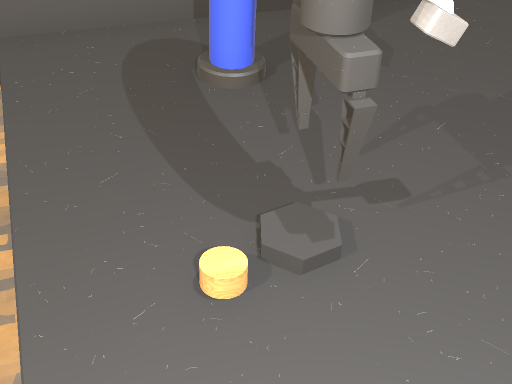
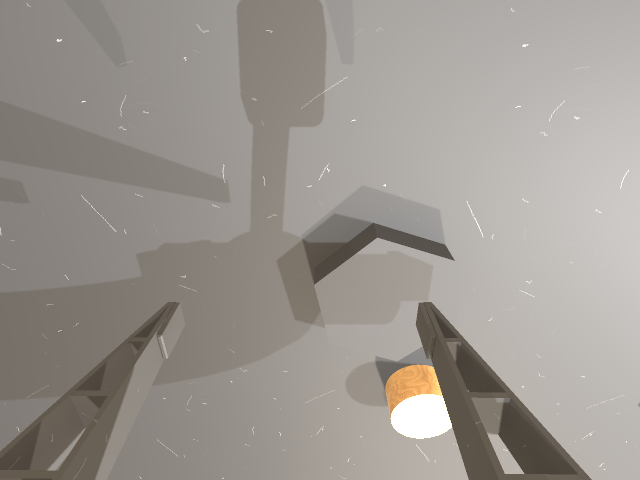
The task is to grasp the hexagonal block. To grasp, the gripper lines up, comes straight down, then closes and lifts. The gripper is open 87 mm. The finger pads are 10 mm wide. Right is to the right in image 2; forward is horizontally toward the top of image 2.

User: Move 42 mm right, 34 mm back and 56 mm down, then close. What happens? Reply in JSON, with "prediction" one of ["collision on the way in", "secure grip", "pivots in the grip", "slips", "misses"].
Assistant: {"prediction": "secure grip"}
